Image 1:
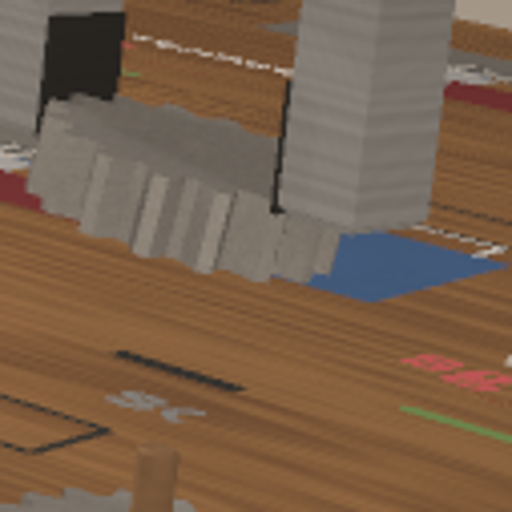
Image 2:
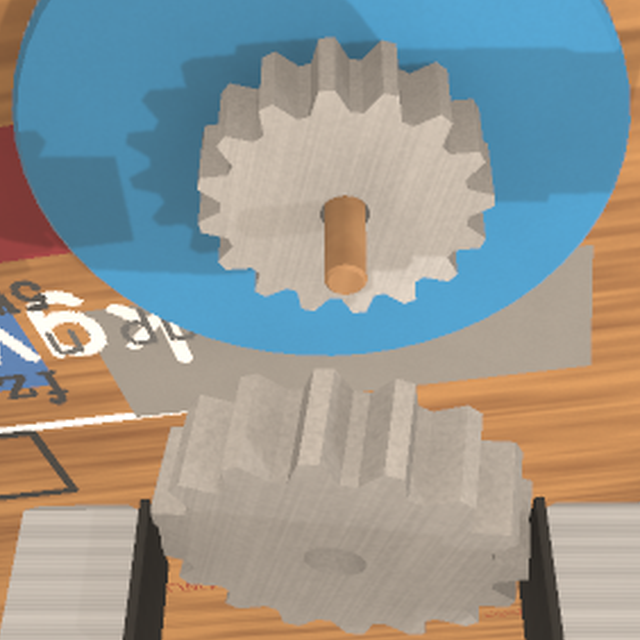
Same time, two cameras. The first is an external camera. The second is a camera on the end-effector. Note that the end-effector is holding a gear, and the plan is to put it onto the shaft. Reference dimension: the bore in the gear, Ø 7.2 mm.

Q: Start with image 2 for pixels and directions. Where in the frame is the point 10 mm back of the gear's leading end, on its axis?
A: [336, 551]

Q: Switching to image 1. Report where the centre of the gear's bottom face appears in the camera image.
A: [177, 223]

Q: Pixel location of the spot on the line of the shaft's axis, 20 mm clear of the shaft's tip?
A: [175, 310]

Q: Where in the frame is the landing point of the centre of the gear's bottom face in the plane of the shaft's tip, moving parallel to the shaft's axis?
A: [150, 449]

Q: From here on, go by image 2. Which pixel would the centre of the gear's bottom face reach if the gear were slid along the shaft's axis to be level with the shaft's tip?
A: [345, 273]

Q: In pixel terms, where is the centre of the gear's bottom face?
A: [347, 475]

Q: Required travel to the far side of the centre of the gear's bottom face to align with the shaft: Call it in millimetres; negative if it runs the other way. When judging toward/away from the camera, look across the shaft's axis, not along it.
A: 2

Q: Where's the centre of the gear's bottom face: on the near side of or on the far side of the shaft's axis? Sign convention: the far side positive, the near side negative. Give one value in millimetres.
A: -2

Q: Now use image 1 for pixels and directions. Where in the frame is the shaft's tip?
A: [158, 447]

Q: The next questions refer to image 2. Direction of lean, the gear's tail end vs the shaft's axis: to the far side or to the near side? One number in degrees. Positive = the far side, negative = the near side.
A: 3

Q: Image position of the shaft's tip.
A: [345, 282]

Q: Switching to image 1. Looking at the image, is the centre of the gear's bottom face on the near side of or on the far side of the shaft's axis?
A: Near side
